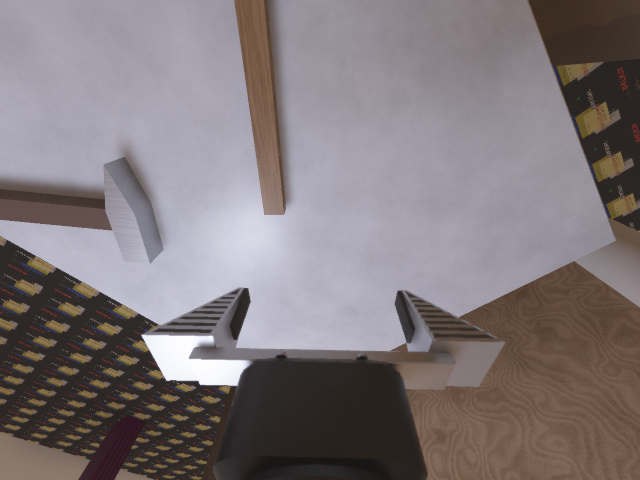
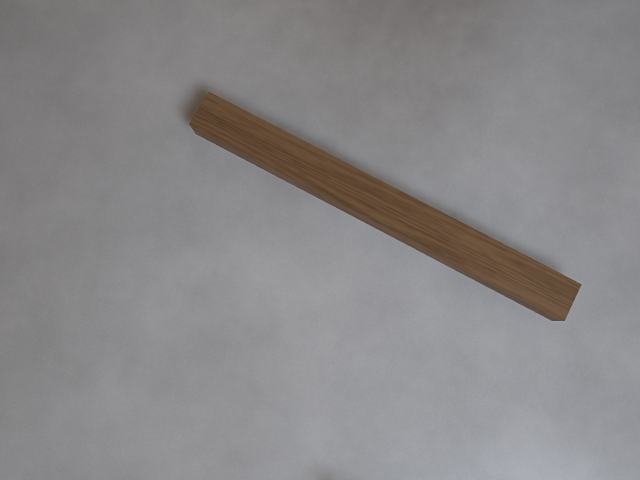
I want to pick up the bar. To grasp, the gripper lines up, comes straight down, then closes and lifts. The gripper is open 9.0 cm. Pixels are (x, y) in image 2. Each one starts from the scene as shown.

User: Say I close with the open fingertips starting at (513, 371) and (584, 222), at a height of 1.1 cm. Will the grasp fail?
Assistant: No

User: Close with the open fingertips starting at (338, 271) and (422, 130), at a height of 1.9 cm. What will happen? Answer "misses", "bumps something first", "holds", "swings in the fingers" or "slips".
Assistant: misses

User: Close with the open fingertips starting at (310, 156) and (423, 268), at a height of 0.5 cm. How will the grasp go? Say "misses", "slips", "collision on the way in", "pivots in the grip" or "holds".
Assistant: collision on the way in
